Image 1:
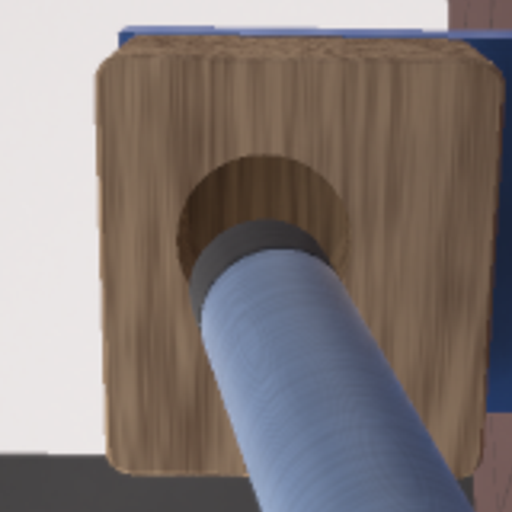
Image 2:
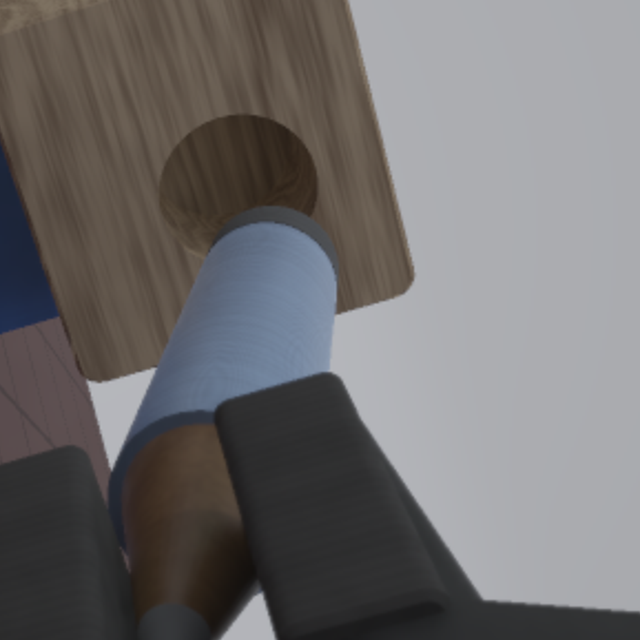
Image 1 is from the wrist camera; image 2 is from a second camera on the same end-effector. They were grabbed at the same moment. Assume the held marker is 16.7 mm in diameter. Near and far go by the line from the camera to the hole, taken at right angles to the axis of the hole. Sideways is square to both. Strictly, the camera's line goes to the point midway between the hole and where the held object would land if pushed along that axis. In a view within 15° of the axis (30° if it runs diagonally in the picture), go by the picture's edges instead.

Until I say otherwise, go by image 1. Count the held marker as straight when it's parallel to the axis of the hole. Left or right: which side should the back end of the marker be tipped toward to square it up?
Left
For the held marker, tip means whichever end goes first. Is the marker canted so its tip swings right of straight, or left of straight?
Left
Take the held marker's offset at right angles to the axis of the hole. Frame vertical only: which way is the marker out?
Toward the top
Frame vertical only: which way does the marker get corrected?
Toward the bottom
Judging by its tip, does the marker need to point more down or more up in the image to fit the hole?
down
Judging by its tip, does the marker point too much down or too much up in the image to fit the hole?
up
